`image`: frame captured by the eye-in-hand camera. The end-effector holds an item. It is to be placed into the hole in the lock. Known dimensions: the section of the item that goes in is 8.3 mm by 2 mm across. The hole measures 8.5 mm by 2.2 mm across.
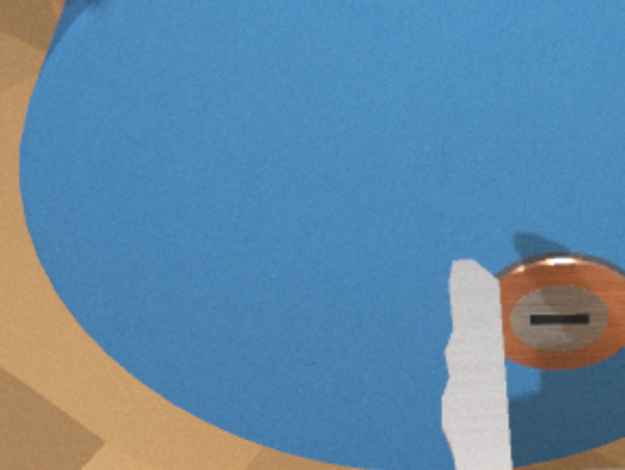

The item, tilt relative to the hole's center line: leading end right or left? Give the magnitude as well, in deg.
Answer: 2° left

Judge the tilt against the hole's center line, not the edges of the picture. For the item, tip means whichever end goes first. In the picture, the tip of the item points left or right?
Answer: left

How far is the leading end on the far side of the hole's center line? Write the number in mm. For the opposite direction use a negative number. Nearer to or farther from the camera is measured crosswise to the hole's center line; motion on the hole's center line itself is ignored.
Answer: -24

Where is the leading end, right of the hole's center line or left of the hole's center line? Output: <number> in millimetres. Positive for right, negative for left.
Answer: -13

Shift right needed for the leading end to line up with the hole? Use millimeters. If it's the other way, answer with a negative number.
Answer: 13

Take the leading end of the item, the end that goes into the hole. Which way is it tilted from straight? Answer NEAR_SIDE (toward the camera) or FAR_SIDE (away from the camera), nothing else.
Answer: NEAR_SIDE

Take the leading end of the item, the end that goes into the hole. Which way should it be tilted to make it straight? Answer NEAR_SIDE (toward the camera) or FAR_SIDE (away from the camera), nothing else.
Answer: FAR_SIDE

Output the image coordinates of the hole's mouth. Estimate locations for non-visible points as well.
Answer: [559, 319]

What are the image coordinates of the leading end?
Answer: [463, 263]

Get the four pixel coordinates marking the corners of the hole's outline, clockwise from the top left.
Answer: [529, 314], [589, 313], [588, 323], [529, 324]

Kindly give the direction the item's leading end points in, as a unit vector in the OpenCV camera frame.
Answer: [-0.06, -0.94, 0.34]

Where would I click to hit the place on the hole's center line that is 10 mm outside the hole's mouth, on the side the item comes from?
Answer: [562, 373]

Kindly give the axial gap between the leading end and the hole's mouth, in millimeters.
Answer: 12

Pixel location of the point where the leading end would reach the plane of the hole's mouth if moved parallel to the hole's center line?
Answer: [463, 196]

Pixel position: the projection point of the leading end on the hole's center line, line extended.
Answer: [563, 384]

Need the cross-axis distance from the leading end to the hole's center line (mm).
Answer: 27
